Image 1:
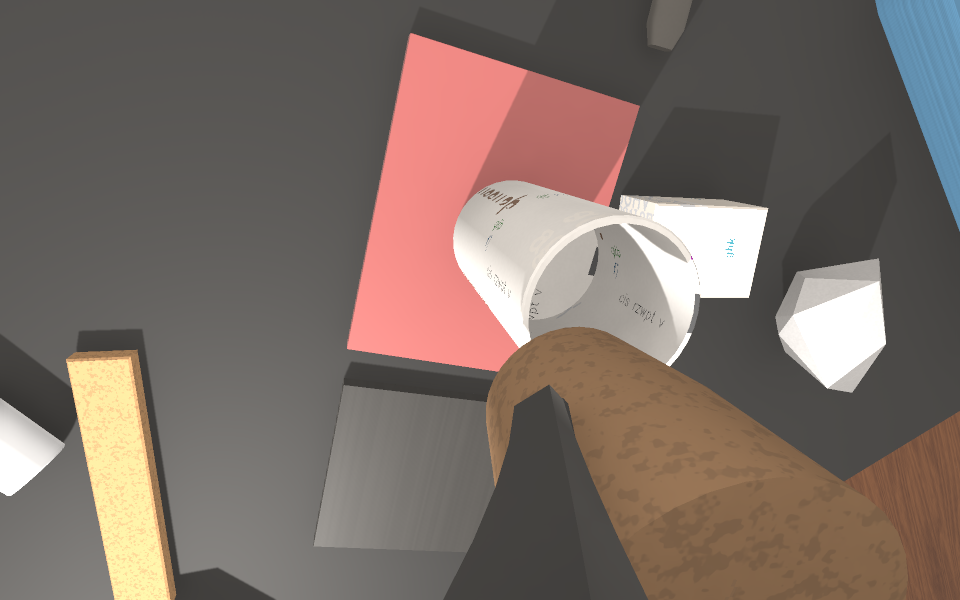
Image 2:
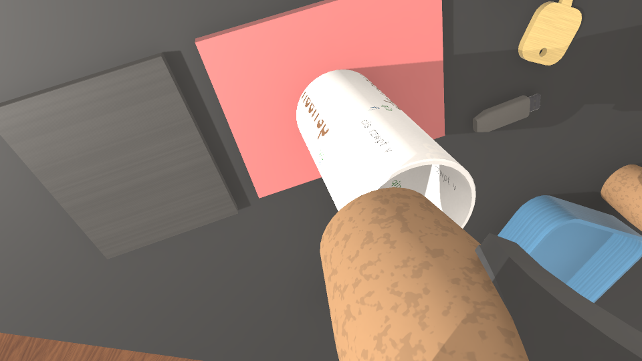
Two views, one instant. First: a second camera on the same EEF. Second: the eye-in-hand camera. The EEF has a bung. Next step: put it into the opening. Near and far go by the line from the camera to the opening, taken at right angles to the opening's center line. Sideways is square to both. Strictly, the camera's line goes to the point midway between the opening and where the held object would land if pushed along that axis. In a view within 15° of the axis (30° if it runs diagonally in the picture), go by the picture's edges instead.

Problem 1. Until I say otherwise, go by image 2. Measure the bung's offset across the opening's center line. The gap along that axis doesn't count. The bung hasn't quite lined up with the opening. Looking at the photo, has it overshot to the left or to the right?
It has overshot to the left.
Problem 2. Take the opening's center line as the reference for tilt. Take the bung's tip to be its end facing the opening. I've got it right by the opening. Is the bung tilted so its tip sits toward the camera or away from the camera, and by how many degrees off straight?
Tip away from the camera, 2°
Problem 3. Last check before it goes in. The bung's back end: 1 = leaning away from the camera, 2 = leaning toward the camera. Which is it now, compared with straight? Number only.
2
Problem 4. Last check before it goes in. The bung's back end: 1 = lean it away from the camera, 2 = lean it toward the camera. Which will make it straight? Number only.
1
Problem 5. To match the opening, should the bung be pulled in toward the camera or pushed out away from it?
Pushed out
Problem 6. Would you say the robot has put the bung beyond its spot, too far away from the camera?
No
